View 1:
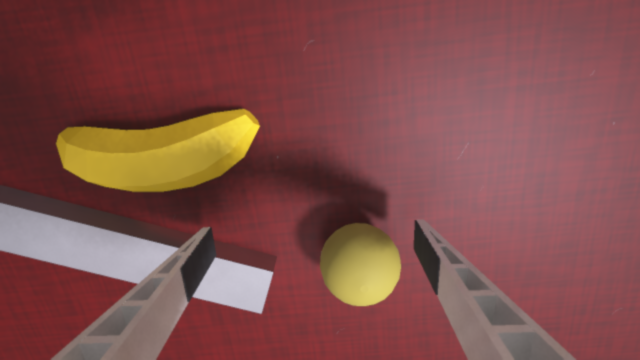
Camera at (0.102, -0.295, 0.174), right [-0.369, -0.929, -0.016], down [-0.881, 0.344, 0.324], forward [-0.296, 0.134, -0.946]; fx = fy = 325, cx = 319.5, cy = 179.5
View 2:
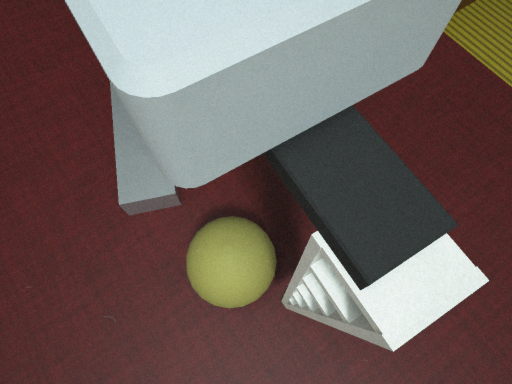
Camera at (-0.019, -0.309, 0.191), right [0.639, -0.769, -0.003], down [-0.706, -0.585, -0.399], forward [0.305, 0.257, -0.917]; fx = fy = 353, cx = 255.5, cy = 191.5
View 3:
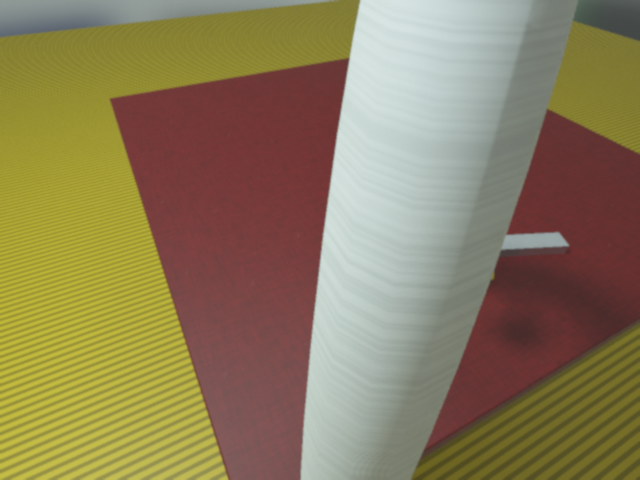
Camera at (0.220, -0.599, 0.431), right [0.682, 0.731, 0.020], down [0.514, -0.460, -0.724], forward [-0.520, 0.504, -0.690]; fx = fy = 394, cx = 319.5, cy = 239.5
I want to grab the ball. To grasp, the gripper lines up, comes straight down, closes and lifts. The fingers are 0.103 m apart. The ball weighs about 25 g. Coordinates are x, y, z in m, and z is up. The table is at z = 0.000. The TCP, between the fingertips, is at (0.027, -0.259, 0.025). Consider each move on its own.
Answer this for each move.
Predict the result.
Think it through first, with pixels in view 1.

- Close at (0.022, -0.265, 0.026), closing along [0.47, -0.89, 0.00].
Open fingertips: (267, 305) and (400, 171)
Their height above the table: 0.026 m
Way in: clear.
The fingers overlap it by 0.011 m from their tips.
They meet a corner or a slope.
That's too steep for friction to hold.
Answer: It slips out as the fingers close.

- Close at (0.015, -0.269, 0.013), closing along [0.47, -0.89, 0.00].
Open fingertips: (281, 297) and (405, 173)
Their height above the table: 0.013 m
Way in: a finger hits the steel bar at (265, 298).
Answer: A finger hits the steel bar on the way in.

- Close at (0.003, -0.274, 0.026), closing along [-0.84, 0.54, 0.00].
Open fingertips: (336, 342) and (380, 176)
Their height above the table: 0.026 m
Way in: clear.
The fingers overlap it by 0.017 m from their tips.
Width at the pads: 0.041 m
Once gripped, the pads press on it about 10° from head-on.
Weight: about 25 g
Center of mass: (359, 263), 0.002 m horizontally from the middle of where it's gripped
The pads can hold that.
Answer: It's held firmly, and lifts cleanly.
